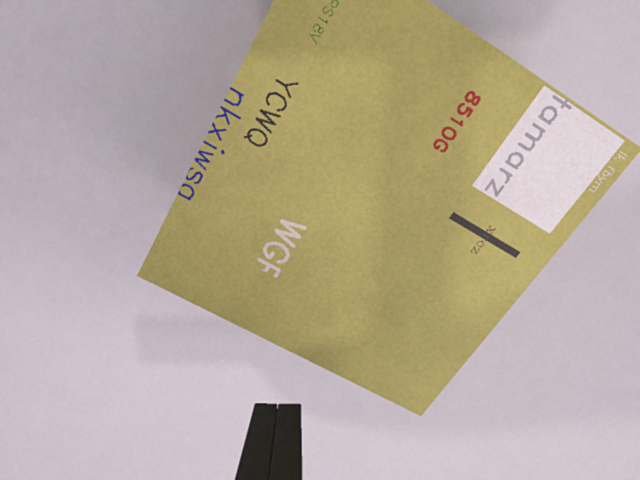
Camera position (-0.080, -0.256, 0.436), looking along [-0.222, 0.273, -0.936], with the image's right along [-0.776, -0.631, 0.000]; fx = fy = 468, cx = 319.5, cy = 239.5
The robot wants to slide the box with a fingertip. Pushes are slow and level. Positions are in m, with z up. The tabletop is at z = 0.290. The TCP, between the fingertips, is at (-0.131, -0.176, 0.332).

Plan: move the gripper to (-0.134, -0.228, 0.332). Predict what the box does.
It slides, and turns counterclockwise by about 25° (seen from above).

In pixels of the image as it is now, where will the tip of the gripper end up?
(415, 303)

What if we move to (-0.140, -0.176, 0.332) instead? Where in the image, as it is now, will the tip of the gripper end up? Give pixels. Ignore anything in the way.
(305, 441)
